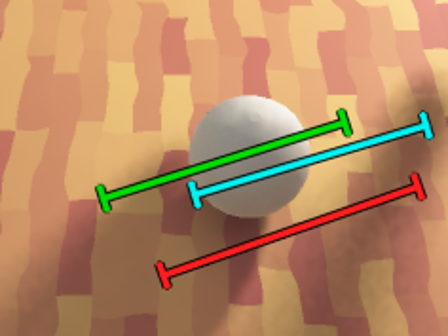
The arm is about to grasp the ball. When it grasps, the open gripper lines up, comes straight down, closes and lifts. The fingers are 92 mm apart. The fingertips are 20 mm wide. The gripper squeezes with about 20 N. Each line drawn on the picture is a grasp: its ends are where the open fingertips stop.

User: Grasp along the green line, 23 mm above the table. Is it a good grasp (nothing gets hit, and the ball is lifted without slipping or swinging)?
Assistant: Yes.
